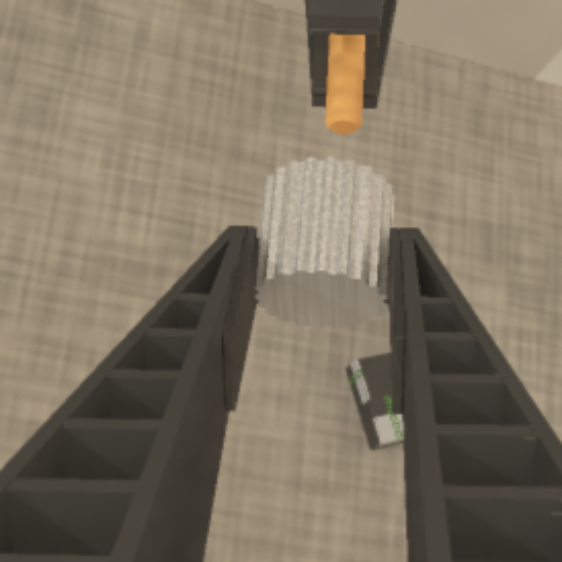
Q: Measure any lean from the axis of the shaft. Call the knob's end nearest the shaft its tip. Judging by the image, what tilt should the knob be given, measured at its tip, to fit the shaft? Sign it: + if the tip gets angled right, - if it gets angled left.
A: -2°

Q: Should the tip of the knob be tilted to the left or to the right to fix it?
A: The tip should be tilted to the left.

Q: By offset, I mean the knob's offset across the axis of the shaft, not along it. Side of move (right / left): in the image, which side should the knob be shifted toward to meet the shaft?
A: Right

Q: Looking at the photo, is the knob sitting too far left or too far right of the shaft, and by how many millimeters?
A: Too far left, 1.5 mm

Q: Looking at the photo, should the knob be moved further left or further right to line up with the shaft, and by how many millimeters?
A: Further right, 1.5 mm

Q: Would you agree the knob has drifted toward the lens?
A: Yes

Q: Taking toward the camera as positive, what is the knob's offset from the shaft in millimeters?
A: 3.5 mm

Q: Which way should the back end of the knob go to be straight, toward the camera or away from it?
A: Away from the camera, by 3°.

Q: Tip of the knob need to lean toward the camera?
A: Yes

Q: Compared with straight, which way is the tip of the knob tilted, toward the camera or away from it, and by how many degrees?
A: Away from the camera, 3°
